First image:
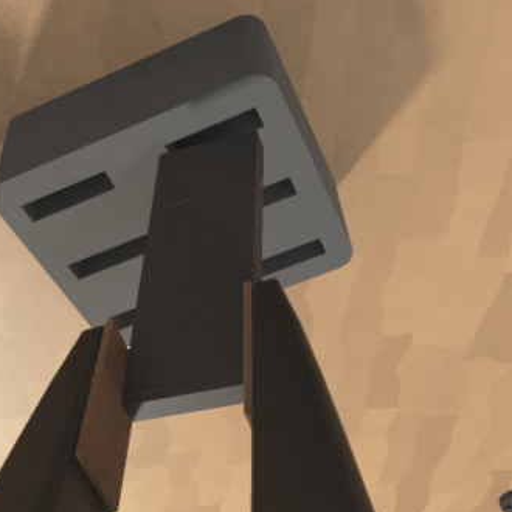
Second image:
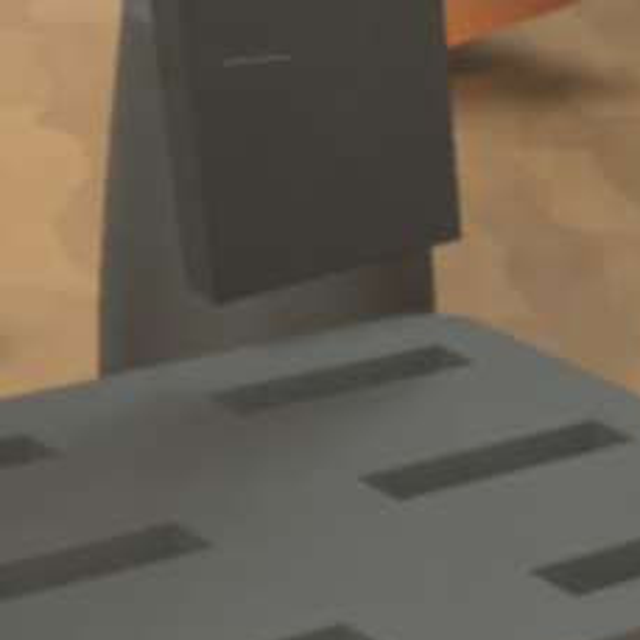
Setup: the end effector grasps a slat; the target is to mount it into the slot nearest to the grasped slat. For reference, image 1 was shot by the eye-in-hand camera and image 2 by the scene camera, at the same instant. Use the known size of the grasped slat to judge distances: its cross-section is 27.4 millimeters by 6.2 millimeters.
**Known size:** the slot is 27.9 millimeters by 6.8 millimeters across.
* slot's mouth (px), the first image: [214, 136]
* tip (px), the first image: [211, 150]
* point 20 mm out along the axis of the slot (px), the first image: [217, 177]
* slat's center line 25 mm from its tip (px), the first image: [206, 211]
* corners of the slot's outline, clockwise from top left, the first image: [164, 145], [255, 107], [264, 126], [174, 163]
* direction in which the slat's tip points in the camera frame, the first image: [0.03, -0.71, 0.70]
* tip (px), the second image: [326, 263]
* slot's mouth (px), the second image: [343, 378]
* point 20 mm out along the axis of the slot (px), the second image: [343, 183]
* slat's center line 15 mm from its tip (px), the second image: [311, 117]
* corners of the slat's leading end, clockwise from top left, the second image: [185, 286], [431, 221], [462, 240], [214, 306]
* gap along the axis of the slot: 11 mm
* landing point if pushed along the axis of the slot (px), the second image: [327, 370]
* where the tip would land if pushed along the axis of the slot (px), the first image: [209, 128]
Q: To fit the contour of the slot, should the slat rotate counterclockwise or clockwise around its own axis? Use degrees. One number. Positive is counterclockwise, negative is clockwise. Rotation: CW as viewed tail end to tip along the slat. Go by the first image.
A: +6
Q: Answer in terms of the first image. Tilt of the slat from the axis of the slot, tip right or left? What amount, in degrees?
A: right, 6 degrees
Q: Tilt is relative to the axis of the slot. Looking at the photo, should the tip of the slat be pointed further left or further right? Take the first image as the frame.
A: It should be pointed further left.
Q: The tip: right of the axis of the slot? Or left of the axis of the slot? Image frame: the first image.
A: left
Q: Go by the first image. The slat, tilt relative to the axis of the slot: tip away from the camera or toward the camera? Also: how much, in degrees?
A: toward, 3 degrees
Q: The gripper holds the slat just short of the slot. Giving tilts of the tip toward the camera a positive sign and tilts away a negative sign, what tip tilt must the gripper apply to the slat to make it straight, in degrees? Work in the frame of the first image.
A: -3°
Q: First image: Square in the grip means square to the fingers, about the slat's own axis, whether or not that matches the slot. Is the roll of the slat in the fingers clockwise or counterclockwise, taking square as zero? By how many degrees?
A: 0 degrees
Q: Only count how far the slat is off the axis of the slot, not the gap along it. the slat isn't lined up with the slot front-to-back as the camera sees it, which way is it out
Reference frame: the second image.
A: back, away from the camera
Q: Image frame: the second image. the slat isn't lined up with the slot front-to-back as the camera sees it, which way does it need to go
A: forward, toward the camera
